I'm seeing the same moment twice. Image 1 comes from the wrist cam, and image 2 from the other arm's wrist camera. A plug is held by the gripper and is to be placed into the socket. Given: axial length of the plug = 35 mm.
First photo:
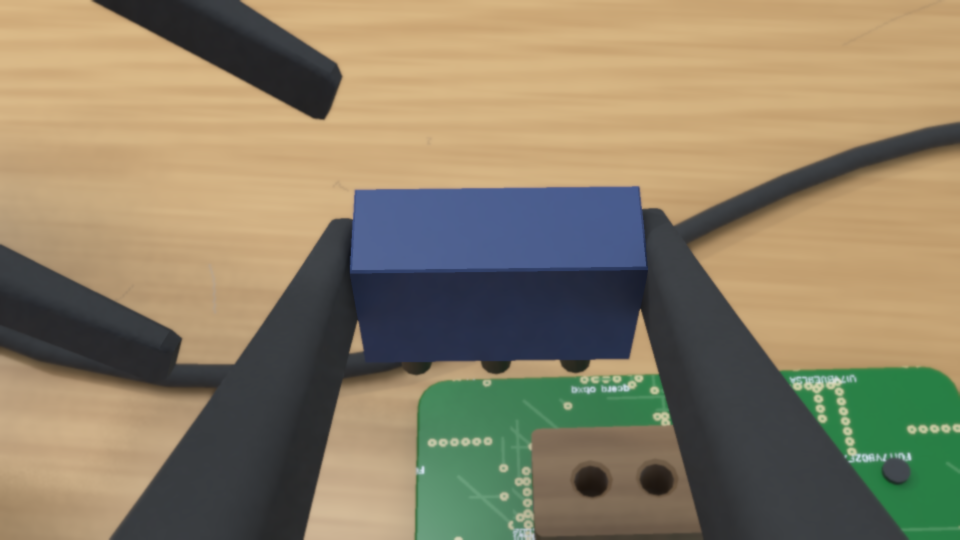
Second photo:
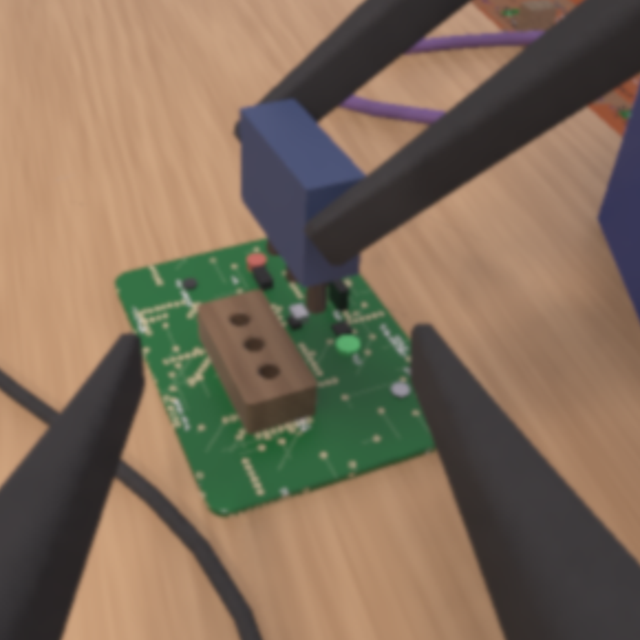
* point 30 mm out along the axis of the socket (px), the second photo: (252, 260)

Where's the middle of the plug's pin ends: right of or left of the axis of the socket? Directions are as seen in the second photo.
right

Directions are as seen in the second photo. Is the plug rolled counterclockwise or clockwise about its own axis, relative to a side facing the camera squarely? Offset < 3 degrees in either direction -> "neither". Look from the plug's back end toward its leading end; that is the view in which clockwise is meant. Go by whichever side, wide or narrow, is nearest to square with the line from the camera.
counterclockwise

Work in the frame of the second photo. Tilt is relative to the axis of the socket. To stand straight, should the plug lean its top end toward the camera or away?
toward

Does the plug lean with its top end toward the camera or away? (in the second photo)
away
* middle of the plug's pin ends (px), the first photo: (495, 360)
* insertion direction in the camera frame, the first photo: [0.04, 0.56, 0.83]
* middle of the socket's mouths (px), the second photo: (254, 343)
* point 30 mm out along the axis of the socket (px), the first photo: (673, 399)

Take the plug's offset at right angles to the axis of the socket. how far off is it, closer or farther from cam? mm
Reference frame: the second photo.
closer, 26.2 mm

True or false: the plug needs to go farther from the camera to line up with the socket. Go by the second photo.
True
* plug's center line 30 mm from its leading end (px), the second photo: (299, 161)
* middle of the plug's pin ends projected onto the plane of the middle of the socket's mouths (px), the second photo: (292, 408)
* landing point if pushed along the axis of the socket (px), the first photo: (502, 484)
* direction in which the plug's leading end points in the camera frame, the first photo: [0.00, 0.54, 0.84]
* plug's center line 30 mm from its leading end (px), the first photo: (497, 249)
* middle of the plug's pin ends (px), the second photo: (295, 277)

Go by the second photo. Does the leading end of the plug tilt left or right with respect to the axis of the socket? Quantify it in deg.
left, 1 degree
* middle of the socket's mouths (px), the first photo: (657, 478)
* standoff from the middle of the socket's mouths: 44.9 mm

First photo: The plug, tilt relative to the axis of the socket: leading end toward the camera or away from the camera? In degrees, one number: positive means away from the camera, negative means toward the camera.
+1
